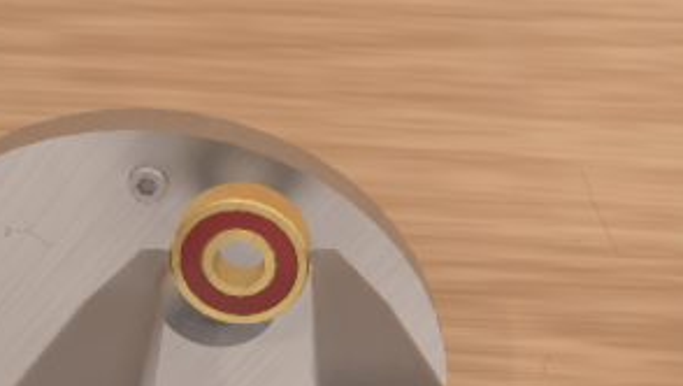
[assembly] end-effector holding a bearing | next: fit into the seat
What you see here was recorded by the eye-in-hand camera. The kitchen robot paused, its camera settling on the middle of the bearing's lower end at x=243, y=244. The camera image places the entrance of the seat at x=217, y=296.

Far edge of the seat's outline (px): x=214, y=347
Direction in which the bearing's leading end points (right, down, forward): [0.08, -0.46, 0.89]
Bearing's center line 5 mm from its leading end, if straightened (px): x=242, y=265
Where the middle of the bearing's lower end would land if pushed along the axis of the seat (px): x=245, y=208
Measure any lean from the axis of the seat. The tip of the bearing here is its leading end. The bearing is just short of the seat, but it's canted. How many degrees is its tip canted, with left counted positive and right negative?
-5°
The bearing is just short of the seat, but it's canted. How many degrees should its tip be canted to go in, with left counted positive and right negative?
+5°
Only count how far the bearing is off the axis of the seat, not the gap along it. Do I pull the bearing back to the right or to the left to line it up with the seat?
left
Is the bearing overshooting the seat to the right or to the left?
right
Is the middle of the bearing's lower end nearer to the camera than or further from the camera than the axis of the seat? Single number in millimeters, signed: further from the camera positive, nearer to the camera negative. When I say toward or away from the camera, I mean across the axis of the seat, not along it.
-15.2
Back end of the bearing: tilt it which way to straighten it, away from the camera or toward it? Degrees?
Away from the camera, 4°
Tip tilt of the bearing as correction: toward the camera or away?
As correction, the tip should be tilted 4° toward the camera.
